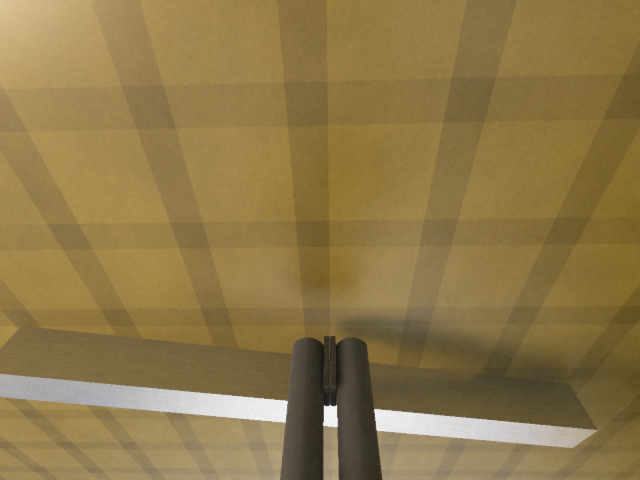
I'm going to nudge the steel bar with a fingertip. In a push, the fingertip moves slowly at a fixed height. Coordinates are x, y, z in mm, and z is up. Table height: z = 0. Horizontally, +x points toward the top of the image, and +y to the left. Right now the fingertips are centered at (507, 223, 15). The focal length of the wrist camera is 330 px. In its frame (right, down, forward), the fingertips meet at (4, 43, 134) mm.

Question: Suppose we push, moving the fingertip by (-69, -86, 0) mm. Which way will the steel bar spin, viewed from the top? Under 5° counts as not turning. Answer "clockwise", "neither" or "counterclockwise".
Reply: clockwise

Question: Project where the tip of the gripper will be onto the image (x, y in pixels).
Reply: (491, 428)

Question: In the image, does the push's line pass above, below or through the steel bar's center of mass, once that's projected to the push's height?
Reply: Above it
